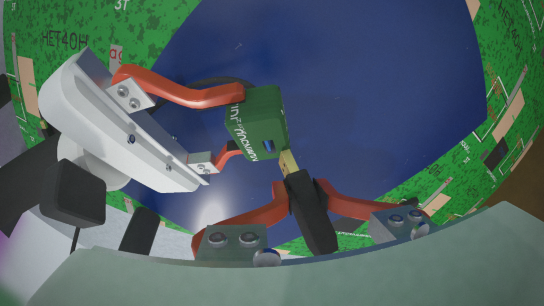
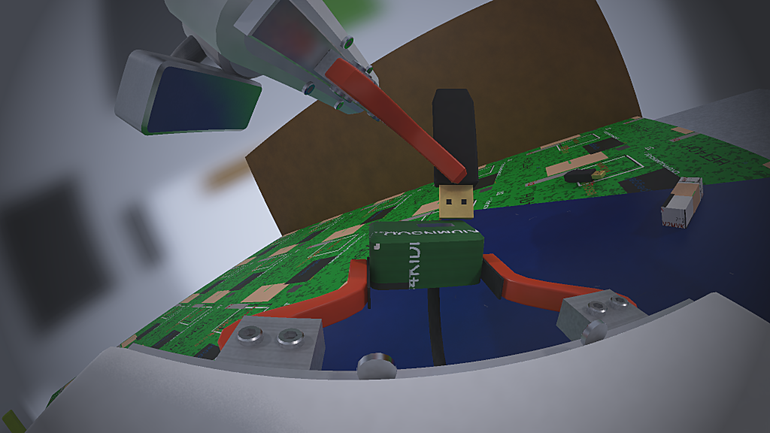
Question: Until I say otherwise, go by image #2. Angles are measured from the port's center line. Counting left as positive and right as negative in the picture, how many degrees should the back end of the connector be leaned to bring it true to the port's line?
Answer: -2°
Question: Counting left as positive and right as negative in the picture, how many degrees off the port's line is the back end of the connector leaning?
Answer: 2°
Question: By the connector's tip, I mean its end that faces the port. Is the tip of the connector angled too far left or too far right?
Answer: Too far right
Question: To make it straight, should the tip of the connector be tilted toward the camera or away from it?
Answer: The tip should be tilted 17° away from the camera.
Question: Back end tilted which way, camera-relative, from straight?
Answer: Away from the camera.
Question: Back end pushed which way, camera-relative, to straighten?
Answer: Toward the camera.
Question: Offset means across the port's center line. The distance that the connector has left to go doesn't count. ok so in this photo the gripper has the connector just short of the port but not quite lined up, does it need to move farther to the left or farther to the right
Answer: farther to the left
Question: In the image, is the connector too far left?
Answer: No
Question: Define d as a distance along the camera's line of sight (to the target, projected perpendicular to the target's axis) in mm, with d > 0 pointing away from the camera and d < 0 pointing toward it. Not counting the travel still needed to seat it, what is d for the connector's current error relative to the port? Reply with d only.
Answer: 7.3
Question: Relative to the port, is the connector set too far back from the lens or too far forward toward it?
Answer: Too far back from the lens, 7.3 mm.
